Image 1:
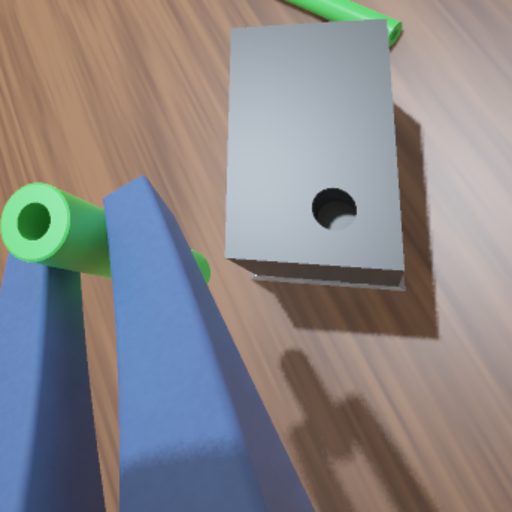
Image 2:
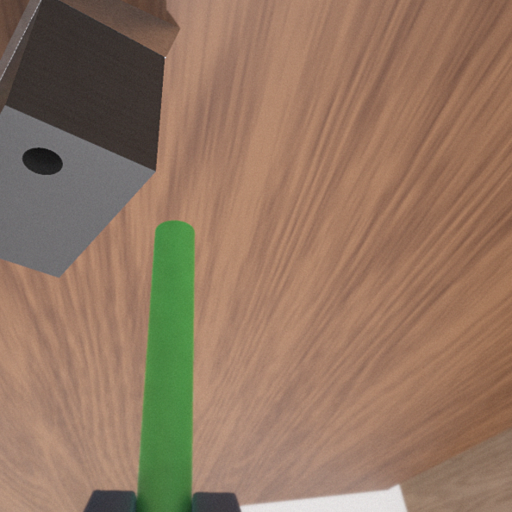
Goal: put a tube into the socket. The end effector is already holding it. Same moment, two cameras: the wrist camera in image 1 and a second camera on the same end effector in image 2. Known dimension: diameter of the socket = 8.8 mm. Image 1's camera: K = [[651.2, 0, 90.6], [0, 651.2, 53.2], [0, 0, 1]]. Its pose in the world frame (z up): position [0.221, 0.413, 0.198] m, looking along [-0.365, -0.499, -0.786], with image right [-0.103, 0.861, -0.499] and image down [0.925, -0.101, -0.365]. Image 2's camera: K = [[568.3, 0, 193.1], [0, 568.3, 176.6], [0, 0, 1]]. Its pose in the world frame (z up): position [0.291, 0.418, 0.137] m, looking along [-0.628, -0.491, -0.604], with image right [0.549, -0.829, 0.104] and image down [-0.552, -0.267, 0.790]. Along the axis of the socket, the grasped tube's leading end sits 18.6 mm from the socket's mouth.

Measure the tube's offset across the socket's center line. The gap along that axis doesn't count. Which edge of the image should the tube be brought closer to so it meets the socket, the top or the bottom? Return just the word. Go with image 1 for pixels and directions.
top
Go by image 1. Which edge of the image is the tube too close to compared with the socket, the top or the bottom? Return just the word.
bottom
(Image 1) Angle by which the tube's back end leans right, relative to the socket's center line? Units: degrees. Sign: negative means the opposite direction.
0.1
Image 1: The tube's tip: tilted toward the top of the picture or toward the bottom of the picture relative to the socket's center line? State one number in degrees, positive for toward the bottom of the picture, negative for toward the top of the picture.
-0.7
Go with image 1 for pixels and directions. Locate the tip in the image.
(189, 271)
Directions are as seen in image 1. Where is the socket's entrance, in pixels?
(333, 208)
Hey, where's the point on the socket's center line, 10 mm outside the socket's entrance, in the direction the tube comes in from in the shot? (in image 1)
(331, 200)
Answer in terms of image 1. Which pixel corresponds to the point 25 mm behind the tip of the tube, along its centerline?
(151, 259)
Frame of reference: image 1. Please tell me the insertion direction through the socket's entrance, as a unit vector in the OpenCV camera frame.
[0.37, 0.38, 0.85]
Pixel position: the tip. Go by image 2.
(174, 232)
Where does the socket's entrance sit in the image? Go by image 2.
(42, 161)
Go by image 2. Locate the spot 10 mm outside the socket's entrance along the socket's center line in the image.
(33, 196)
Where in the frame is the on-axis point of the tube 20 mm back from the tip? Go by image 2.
(171, 324)
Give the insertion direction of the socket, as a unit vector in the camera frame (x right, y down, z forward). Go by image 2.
[0.01, -0.75, 0.67]
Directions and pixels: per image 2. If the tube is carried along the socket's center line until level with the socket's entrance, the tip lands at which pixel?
(177, 164)
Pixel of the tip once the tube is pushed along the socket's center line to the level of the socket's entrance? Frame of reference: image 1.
(210, 279)
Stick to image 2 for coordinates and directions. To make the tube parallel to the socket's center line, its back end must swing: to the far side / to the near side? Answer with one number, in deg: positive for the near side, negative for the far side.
-0.7
